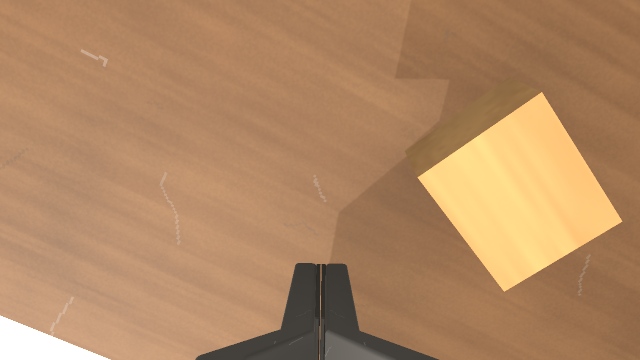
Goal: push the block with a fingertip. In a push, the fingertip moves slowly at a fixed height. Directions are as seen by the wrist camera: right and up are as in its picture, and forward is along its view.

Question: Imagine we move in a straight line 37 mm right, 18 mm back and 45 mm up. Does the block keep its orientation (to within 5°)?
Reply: No
